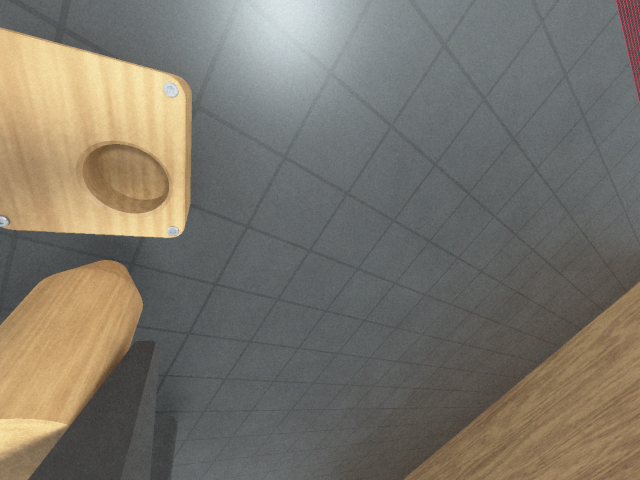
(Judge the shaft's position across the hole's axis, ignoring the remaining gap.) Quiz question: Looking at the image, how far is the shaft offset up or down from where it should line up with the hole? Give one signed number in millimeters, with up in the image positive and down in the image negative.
-26.5 mm
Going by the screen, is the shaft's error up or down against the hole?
The error is down on the screen.
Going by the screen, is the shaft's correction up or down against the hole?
The correction is up on the screen.
